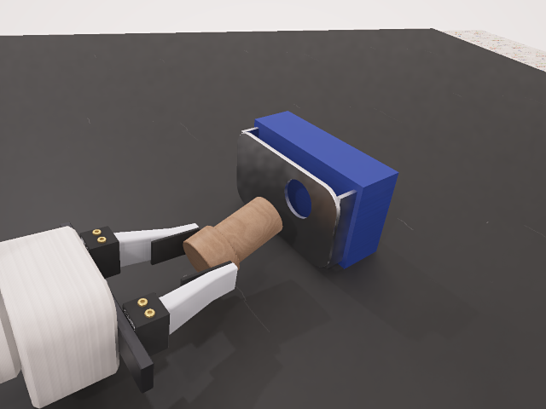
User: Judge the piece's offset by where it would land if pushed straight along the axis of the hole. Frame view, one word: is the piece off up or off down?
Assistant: down
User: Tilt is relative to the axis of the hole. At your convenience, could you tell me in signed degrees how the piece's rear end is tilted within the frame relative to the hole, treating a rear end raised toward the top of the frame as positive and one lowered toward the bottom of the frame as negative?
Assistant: -13°
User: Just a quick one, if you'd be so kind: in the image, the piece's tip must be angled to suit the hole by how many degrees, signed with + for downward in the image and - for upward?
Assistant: +13°
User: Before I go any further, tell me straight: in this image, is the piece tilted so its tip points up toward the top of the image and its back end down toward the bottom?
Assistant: Yes
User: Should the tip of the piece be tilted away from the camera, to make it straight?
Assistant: Yes
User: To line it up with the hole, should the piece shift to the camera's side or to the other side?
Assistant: the camera's side
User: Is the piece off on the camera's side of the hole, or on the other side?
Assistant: the other side
